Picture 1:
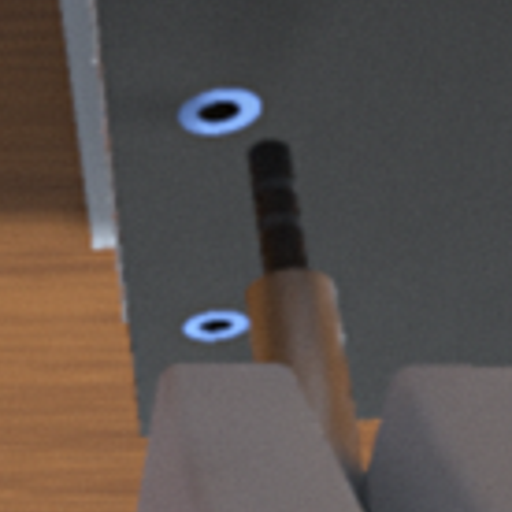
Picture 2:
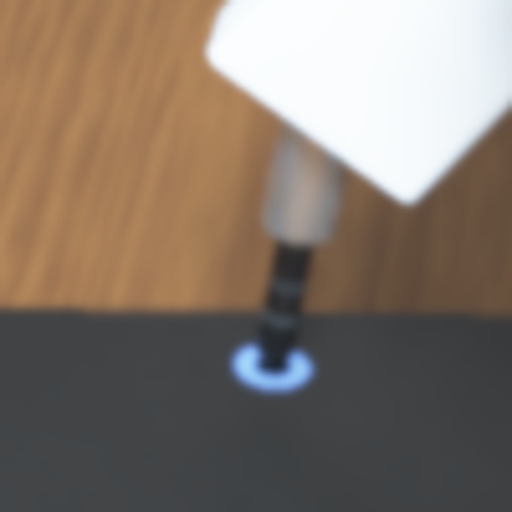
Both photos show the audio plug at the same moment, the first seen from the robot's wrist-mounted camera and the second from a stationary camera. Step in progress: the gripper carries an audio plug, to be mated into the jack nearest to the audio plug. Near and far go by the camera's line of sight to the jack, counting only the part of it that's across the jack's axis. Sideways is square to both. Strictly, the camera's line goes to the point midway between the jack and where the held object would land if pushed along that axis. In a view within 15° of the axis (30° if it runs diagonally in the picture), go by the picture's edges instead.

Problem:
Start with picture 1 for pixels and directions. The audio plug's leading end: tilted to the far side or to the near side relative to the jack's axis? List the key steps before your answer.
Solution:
Leading end at (267, 147)
20 mm back along its center line: (298, 358)
If it were straight, that would be at (304, 365)
The difference has a component of 7.2 px to the near side
At about 4.97 px/mm, that's 7.2 / 4.97 = 1.4 mm
Its tail end leans asin(1.4 / 20) = 4° that way, so its leading end points to the far side
Final answer: far side

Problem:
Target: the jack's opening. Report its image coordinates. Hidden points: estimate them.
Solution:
(219, 111)

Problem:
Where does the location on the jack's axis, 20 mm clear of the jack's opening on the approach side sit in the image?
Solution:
(251, 323)

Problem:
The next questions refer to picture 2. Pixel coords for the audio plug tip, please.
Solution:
(273, 355)

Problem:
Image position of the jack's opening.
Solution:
(272, 366)

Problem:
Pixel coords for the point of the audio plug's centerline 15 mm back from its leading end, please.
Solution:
(300, 214)

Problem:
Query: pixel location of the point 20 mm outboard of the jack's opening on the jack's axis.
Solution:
(292, 183)

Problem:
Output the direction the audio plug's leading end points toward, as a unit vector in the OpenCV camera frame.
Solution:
[-0.11, 0.83, 0.55]

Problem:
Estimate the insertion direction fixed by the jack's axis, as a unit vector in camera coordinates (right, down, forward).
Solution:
[-0.04, 0.82, 0.58]

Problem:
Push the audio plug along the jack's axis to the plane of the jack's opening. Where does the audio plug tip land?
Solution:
(270, 388)

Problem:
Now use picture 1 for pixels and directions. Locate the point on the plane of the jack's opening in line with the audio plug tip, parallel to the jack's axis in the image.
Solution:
(261, 110)

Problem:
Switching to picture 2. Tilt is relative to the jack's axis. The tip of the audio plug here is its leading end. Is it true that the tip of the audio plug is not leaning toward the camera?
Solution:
No

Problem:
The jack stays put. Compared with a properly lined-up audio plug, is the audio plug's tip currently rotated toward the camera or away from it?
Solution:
The tip is rotated 2° toward the camera.
